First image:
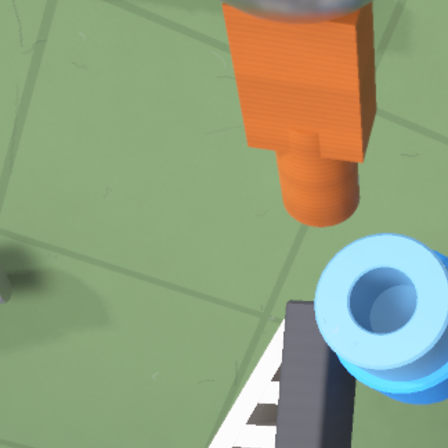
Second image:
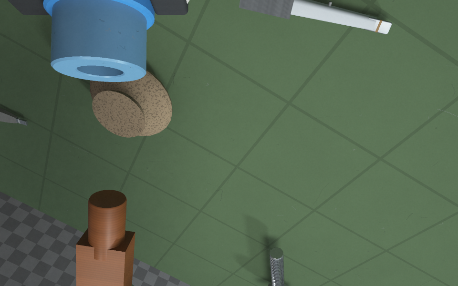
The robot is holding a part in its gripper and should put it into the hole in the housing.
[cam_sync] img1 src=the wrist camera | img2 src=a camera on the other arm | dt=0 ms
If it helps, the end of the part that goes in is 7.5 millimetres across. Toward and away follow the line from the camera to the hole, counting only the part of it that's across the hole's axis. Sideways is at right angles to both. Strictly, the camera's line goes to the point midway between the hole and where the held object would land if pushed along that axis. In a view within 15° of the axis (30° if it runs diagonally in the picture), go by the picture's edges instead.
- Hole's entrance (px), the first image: [382, 299]
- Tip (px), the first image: [321, 200]
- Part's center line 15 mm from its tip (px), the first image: [309, 86]
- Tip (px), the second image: [107, 198]
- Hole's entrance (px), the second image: [100, 72]
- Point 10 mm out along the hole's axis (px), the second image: [99, 122]
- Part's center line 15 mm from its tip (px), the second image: [106, 256]
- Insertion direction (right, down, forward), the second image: [0.00, -1.00, 0.05]
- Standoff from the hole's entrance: 25.2 mm
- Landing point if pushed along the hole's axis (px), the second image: [110, 77]
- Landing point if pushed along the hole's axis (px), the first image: [384, 264]

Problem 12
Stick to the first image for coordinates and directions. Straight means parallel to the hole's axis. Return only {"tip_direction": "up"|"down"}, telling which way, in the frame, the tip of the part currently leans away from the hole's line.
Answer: {"tip_direction": "down"}

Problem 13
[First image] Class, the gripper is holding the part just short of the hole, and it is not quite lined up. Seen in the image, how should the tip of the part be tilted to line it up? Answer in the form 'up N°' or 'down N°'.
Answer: up 24°

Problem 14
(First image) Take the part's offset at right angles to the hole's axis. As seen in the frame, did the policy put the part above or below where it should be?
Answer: Above

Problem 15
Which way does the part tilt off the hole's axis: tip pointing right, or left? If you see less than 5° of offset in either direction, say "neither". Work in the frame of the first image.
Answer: Left
